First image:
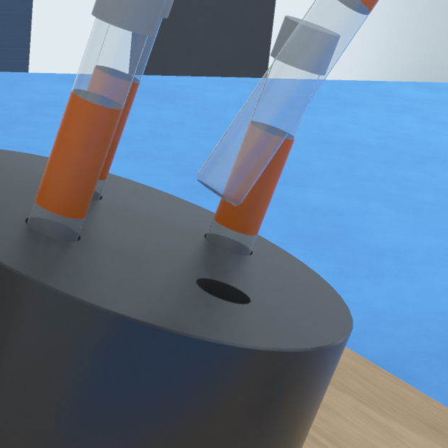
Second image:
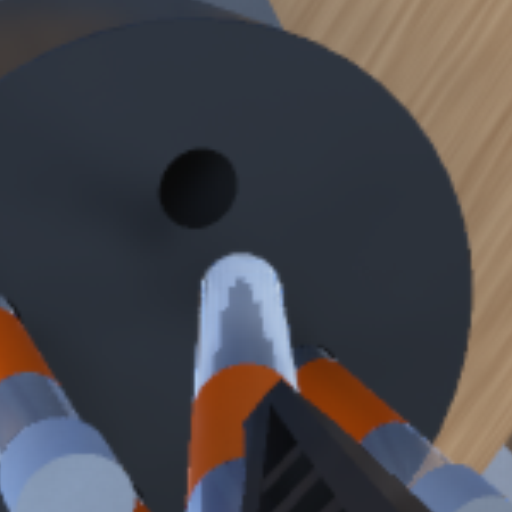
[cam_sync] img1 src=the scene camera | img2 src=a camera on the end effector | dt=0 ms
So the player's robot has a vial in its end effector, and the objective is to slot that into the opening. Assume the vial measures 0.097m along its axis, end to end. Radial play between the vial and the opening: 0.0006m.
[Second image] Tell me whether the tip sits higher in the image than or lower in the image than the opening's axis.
Lower
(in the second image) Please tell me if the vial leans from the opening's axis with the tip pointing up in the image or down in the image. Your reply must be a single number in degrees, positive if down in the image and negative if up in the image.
5
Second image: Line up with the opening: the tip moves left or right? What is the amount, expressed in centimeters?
0.0 cm
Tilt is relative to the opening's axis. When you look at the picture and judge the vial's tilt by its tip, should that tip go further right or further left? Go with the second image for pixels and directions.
The tip should go further left.
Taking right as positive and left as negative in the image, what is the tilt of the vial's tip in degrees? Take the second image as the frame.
20°
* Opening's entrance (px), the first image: (223, 291)
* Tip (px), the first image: (216, 192)
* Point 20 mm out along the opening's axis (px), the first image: (257, 203)
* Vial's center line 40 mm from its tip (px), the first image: (325, 32)
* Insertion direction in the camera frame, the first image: [-0.32, 0.90, 0.30]
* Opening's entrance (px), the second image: (198, 188)
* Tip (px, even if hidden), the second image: (240, 291)
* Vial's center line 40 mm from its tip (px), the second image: (245, 389)
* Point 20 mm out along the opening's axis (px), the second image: (249, 226)
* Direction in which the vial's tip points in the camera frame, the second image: [-0.03, -0.27, 0.96]
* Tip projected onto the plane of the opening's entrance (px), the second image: (196, 252)
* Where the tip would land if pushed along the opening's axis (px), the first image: (186, 270)
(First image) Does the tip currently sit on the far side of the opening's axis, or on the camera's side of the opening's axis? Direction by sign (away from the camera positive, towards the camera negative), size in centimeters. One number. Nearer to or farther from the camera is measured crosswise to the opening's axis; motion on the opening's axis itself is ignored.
0.4
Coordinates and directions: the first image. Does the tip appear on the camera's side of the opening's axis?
No
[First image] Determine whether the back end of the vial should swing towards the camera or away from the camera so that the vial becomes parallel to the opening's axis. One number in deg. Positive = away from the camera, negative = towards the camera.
-17
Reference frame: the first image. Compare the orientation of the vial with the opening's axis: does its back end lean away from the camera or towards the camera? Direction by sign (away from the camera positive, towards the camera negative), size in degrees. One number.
17
